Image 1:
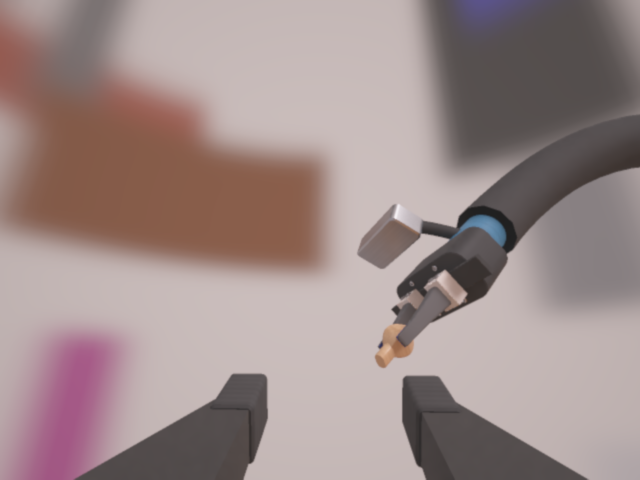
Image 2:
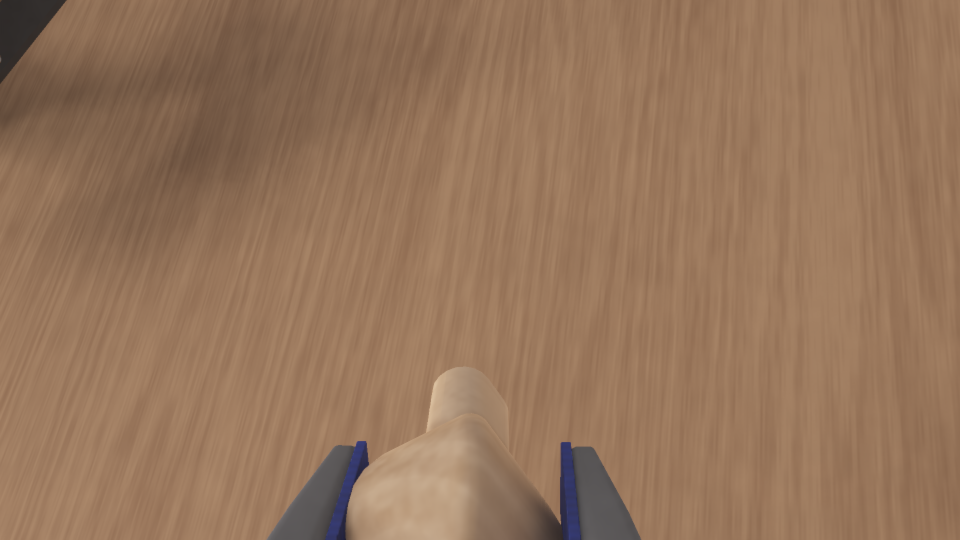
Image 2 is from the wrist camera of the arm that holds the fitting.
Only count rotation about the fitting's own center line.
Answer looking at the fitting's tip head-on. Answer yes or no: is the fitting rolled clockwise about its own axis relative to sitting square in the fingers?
yes
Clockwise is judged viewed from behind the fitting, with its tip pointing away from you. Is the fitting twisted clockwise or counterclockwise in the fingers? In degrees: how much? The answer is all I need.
30.0 deg counterclockwise
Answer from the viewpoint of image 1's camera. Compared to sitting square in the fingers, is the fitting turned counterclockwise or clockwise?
clockwise
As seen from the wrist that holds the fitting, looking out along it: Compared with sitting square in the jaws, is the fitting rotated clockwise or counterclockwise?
counterclockwise
